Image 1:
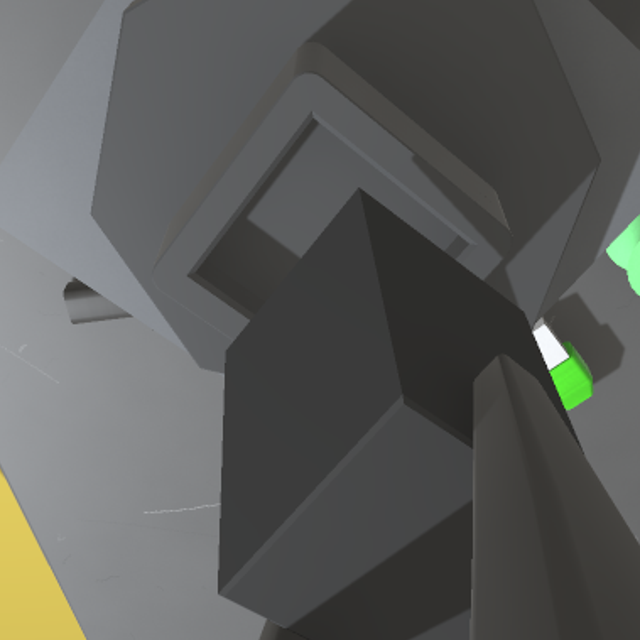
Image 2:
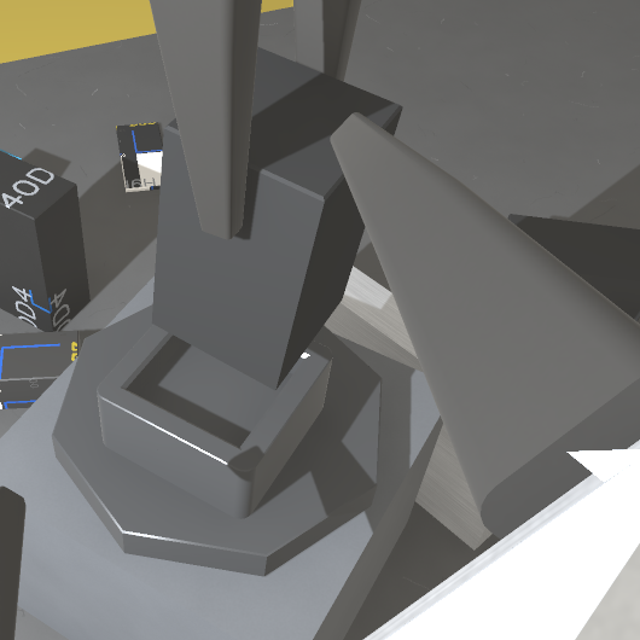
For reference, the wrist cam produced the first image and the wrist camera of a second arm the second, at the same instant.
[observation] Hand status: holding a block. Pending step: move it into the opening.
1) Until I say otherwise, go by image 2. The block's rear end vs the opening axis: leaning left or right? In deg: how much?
4° right

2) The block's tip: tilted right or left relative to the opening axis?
left

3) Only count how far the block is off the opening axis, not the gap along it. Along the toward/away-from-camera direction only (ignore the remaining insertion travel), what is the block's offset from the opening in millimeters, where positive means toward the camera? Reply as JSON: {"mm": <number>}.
{"mm": 1.1}

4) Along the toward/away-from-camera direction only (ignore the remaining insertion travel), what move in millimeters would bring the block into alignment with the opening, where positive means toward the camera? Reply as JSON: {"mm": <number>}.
{"mm": -1.1}

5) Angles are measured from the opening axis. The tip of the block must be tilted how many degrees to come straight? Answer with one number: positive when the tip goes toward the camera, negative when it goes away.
+3°

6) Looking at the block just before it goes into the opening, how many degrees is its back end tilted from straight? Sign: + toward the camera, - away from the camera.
+3°
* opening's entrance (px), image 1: (332,260)
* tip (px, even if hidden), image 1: (375,329)
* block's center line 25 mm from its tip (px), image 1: (388,399)
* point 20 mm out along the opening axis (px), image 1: (331,298)
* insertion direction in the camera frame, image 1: [-0.05, -0.55, 0.83]
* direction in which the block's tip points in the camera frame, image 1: [-0.11, -0.60, 0.79]
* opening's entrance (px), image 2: (216,371)
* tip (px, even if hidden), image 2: (248,312)
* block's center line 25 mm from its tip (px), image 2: (259,252)
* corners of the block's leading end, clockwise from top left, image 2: (225,245), (338,301), (274,389), (154,324)
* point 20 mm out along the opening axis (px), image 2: (217,328)
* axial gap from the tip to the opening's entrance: 28.6 mm
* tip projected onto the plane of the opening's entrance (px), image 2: (243,375)
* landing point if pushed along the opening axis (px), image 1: (371,272)

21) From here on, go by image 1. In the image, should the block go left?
Yes

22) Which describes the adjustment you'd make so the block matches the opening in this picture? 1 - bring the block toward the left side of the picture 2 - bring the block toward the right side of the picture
1
